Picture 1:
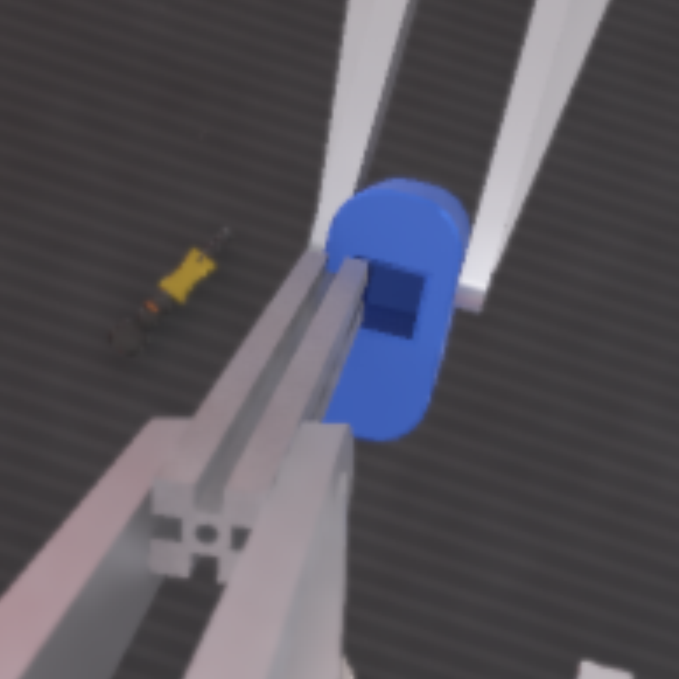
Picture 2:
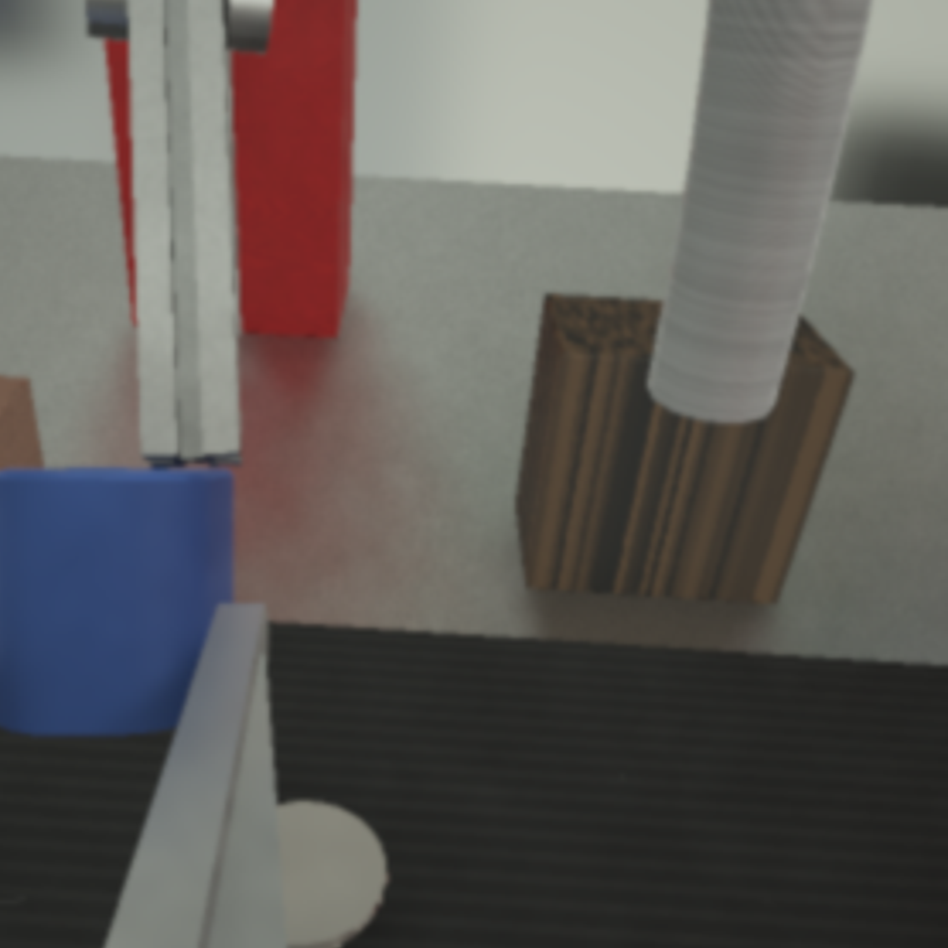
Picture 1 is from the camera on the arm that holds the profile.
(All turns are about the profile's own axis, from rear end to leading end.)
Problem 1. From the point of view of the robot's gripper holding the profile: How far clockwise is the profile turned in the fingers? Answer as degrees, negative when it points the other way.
8
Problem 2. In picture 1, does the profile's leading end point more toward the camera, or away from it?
Away
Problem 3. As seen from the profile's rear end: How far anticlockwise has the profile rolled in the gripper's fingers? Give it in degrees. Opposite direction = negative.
-8
